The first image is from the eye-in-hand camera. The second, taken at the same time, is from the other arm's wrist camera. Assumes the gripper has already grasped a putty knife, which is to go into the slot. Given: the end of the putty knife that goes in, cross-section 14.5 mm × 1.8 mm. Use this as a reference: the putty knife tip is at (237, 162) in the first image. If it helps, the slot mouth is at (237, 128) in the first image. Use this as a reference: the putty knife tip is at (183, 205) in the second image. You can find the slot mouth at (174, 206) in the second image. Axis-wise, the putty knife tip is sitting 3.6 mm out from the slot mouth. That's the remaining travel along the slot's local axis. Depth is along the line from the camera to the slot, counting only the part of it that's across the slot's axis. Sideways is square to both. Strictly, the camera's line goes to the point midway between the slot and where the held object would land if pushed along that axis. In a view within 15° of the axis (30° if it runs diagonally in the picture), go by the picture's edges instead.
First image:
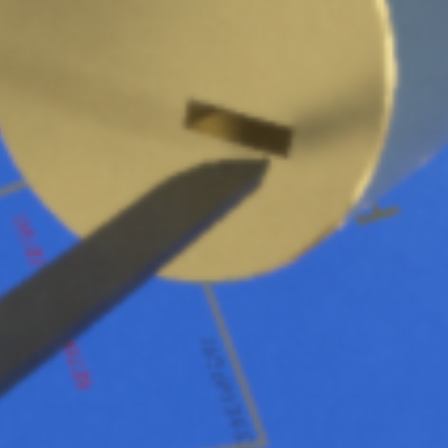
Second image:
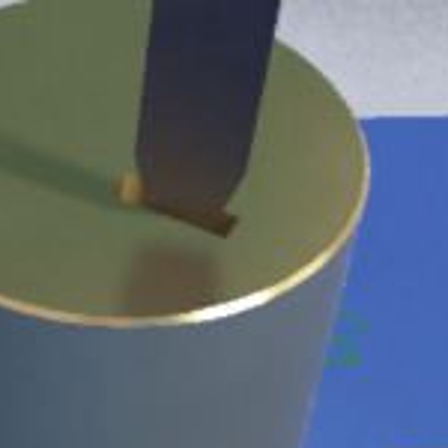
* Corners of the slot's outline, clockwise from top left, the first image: (187, 97), (293, 128), (288, 160), (183, 128)
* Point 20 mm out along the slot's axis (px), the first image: (167, 164)
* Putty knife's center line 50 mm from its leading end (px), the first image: (45, 310)
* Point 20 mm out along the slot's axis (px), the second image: (191, 76)
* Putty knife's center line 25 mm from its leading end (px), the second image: (209, 47)
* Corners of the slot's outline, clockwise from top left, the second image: (125, 174), (241, 218), (225, 238), (109, 194)
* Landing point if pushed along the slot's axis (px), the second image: (180, 227)
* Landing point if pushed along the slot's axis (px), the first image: (249, 155)
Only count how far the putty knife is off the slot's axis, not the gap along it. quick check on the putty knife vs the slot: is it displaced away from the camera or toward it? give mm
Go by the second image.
toward the camera, 4 mm
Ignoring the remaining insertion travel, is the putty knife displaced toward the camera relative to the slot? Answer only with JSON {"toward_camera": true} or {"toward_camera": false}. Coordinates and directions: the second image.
{"toward_camera": true}
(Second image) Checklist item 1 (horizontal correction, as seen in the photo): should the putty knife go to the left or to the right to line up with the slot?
Left
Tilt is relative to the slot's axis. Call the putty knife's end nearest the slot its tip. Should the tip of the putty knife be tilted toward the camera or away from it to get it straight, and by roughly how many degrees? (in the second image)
Toward the camera, 5°
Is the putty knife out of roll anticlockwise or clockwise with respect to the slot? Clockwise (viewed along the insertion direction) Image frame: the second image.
Anticlockwise
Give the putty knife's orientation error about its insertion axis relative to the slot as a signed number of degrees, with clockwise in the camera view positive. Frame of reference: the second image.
-18°
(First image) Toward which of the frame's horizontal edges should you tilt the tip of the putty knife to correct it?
Toward the bottom edge
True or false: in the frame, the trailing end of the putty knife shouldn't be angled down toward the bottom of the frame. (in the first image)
True
